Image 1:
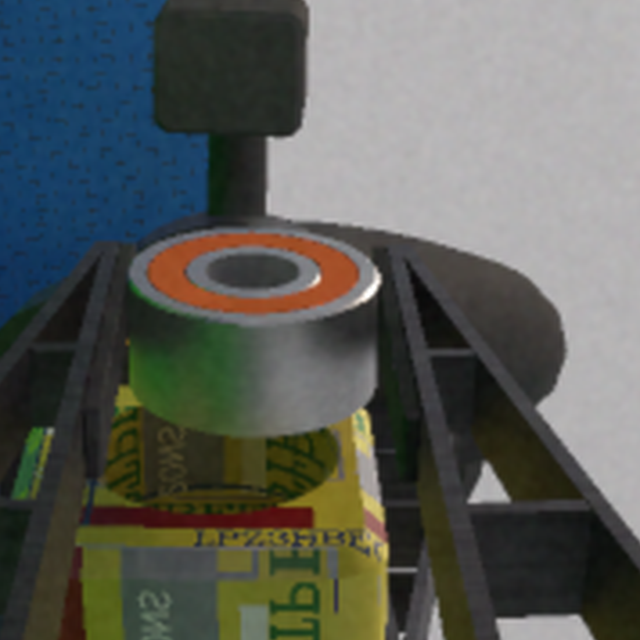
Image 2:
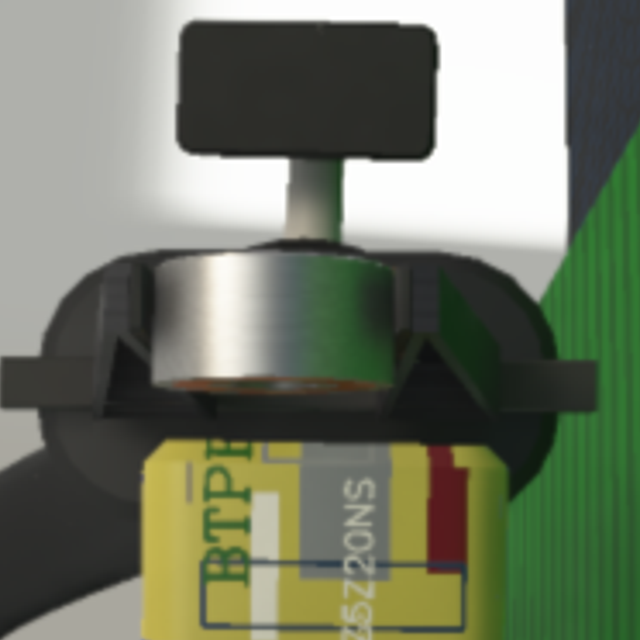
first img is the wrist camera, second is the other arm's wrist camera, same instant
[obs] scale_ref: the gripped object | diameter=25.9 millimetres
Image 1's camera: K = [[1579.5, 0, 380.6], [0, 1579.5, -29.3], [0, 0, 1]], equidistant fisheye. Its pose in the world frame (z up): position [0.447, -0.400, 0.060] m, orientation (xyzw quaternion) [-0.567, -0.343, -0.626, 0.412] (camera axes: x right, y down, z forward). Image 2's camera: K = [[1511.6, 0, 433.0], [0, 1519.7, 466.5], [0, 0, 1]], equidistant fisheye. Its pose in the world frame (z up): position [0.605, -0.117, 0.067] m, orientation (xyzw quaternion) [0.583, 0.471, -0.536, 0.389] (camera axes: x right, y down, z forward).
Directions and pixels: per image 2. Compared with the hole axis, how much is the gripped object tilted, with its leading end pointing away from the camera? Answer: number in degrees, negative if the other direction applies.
0
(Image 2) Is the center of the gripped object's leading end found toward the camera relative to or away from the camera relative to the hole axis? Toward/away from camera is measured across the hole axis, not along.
toward
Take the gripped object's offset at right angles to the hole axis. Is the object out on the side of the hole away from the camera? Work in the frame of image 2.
No
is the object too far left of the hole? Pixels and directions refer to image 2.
yes
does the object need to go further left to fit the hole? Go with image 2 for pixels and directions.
no
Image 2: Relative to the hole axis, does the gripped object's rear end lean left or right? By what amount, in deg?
left, 1°
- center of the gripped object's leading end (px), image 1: (252, 379)
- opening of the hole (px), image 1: (212, 450)
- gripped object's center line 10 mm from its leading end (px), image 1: (252, 292)
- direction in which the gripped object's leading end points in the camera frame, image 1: [-0.03, 0.98, 0.20]
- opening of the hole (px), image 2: (311, 447)
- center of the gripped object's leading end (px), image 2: (273, 385)
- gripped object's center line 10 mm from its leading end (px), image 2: (274, 292)
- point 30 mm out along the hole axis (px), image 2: (317, 176)
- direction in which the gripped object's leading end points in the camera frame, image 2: [0.00, 1.00, -0.02]
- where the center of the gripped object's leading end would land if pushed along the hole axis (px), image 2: (271, 445)
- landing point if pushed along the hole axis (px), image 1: (252, 432)
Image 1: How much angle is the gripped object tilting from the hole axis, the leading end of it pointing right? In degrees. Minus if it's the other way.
-1
